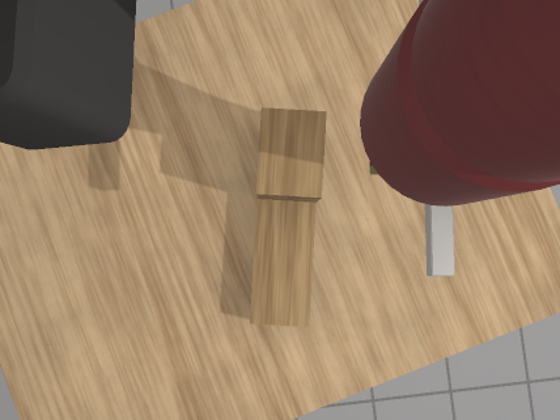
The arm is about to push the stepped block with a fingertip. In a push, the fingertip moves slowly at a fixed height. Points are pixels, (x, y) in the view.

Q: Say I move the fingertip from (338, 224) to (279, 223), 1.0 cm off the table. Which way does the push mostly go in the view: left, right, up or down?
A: left

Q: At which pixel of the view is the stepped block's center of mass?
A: (287, 195)

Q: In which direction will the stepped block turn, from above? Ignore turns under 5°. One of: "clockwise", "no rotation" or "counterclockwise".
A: clockwise
